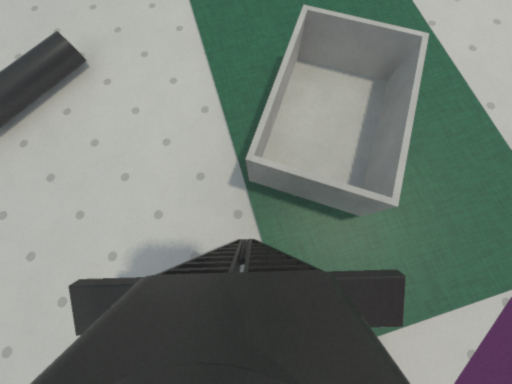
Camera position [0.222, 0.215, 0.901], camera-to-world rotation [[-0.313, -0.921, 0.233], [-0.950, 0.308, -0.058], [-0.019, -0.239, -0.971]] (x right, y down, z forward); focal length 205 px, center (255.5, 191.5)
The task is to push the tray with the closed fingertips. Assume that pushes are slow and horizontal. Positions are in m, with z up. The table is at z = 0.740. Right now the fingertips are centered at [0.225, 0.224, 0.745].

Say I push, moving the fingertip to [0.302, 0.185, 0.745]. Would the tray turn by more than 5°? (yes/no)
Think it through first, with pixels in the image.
The push goes from [246, 241] to [263, 137].
In the image, it goes mostly up.
The center of mass is at [330, 117]. Projected to the push's height, it's at [325, 124].
The push's line passes left of the center of mass.
Pushing up, left of the center of mass, turns it clockwise.
Answer: yes
